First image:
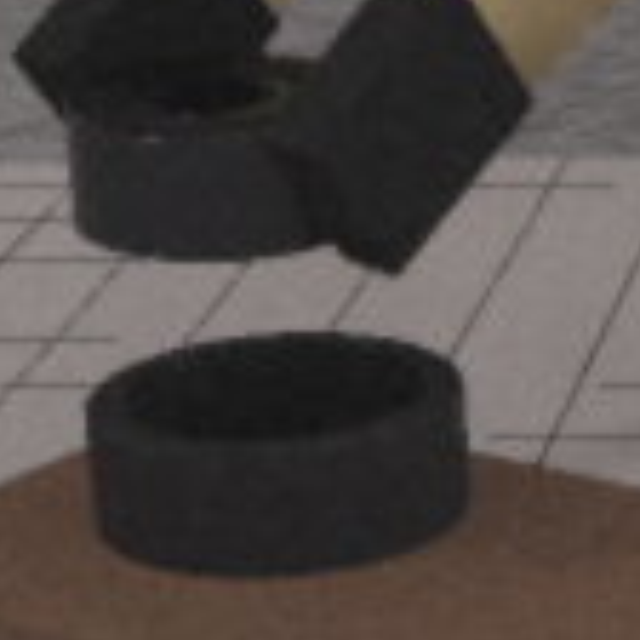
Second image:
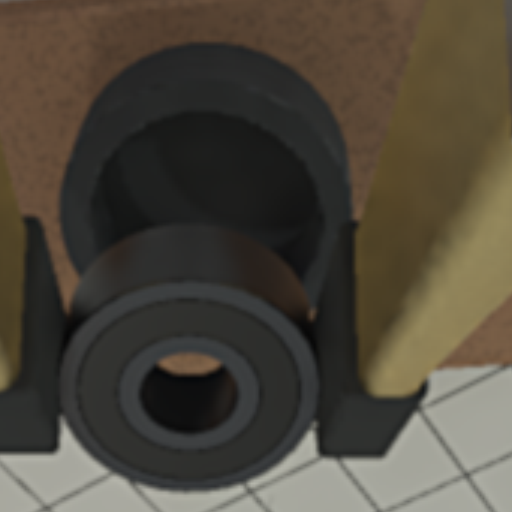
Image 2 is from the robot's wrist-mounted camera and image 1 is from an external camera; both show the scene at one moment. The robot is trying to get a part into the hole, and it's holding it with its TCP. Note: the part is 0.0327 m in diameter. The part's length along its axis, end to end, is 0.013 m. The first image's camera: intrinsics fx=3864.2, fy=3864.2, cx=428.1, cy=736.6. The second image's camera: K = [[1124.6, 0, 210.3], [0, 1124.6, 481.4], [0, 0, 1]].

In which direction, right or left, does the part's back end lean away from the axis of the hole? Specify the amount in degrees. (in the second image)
Right, 3.7 degrees

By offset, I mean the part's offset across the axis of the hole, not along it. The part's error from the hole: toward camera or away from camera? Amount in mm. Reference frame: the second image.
Away from camera, 4.8 mm.

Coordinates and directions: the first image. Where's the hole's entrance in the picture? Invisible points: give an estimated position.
(273, 389)

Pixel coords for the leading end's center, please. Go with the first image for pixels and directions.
(221, 212)

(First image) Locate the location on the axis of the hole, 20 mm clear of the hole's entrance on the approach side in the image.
(259, 217)

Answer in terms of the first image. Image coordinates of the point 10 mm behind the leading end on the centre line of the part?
(217, 124)

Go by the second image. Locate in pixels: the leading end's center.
(189, 335)

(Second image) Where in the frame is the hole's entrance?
(205, 226)

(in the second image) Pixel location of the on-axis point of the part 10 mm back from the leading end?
(189, 379)

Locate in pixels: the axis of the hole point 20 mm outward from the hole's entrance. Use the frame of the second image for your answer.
(195, 298)

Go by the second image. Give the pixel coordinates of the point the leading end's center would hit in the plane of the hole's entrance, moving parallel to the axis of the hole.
(200, 255)

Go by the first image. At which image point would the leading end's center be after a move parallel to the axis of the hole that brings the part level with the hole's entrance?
(237, 399)

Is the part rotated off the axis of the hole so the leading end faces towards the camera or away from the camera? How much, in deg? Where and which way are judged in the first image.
Away, 3.0 degrees

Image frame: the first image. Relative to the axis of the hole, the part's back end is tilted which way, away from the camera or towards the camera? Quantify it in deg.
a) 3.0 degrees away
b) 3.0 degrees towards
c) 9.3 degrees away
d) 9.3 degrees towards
b
